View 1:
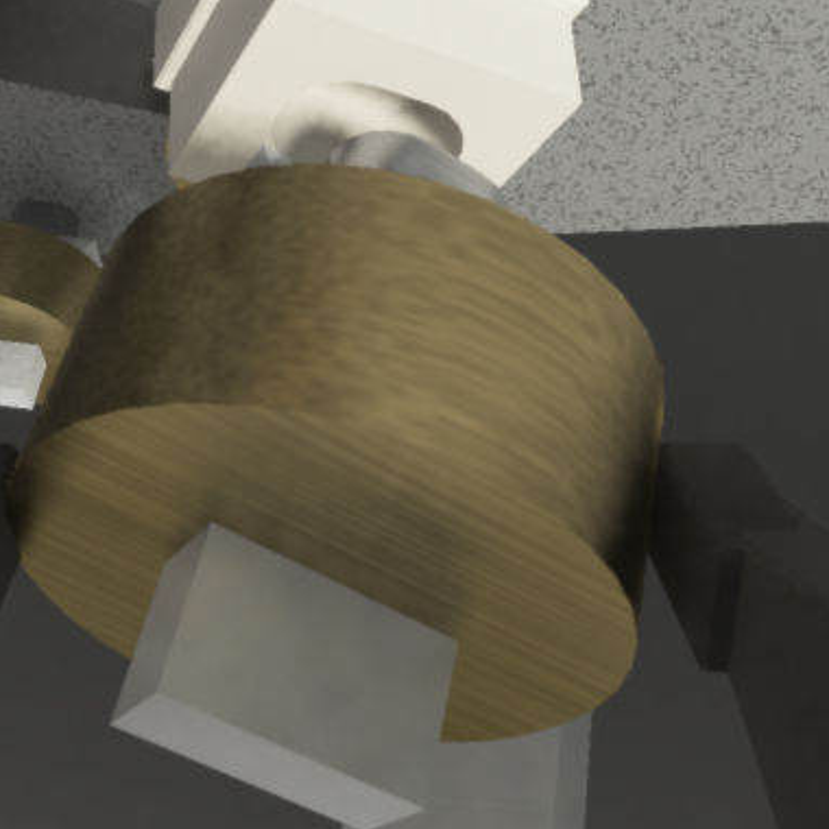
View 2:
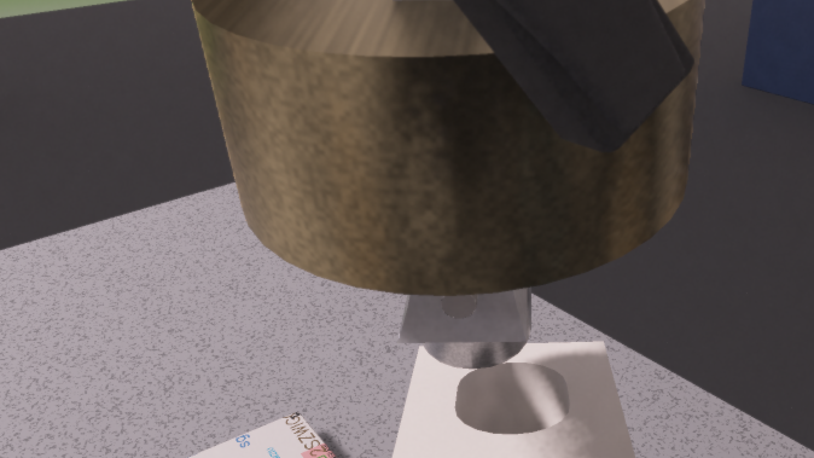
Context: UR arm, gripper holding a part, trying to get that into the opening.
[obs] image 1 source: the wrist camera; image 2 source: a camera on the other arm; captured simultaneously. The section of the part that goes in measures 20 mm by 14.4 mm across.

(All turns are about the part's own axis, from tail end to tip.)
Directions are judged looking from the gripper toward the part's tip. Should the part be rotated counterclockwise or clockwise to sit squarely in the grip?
counterclockwise
